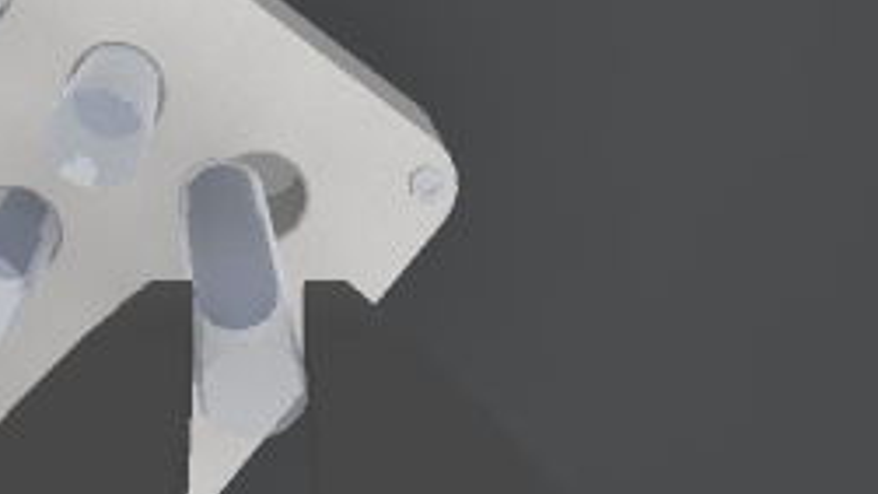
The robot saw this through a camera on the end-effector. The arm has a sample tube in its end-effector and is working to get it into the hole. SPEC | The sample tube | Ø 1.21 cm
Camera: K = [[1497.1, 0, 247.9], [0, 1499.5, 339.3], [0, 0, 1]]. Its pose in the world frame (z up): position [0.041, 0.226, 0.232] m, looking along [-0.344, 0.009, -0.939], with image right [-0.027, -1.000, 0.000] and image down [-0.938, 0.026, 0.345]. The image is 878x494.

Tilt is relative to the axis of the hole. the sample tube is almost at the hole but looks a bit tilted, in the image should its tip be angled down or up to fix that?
its tip should be angled down.

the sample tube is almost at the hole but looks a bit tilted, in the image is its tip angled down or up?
its tip is angled up.

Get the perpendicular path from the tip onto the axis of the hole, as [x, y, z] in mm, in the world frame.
[-1.1, -5.7, 0.0]

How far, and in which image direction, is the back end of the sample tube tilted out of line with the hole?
5° to the right

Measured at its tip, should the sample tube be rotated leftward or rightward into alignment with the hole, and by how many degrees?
Rightward, 5°

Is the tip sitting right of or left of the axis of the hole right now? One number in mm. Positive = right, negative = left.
-6

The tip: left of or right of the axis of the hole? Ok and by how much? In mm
Left, 6 mm

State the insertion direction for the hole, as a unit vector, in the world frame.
[0.00, 0.00, -1.00]

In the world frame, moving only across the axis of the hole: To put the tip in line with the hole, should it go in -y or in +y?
-y

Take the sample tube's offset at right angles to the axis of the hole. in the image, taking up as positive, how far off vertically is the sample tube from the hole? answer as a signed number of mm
+1 mm

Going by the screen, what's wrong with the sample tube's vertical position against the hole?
It's high

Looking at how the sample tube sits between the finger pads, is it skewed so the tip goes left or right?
Left

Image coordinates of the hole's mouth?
(260, 198)

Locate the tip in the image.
(220, 194)

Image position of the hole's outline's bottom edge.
(260, 241)

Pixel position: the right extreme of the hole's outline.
(305, 198)

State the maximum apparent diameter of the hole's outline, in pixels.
90 px

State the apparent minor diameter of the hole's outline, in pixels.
87 px

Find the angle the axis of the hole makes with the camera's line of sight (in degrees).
15°

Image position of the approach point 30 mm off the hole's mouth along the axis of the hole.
(262, 261)

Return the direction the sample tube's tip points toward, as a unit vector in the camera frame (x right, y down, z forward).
[-0.08, -0.49, 0.87]

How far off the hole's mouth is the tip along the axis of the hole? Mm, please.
Can't tell exactly when looking along the axis: about 0 to 19 mm. A side view would help.

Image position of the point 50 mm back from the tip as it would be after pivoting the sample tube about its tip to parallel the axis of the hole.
(212, 310)

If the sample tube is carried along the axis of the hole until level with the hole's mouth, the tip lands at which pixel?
(220, 192)
